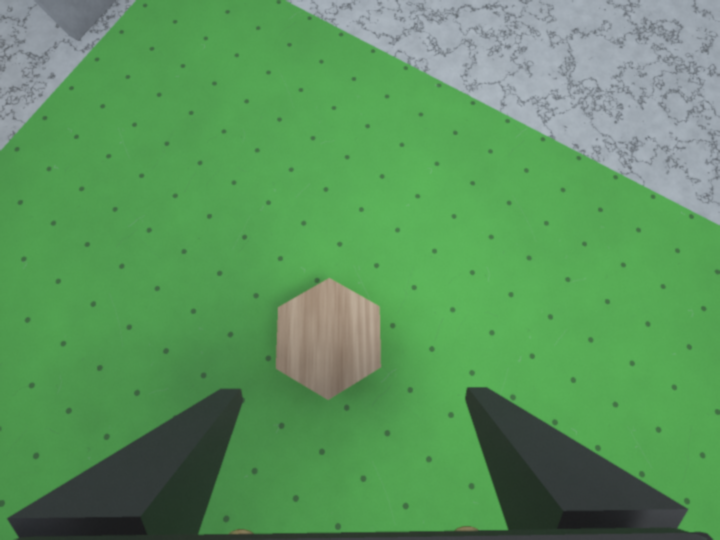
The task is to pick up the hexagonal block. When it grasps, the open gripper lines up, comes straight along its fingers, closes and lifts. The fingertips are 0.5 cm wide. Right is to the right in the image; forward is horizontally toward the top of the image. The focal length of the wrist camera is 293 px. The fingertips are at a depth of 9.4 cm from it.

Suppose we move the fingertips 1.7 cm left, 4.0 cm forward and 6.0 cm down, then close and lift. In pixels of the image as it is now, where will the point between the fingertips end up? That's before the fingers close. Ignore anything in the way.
[323, 289]

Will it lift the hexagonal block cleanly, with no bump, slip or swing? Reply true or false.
false

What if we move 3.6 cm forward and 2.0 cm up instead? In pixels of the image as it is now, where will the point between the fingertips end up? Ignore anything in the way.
[355, 273]

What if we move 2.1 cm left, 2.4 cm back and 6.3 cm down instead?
[314, 414]
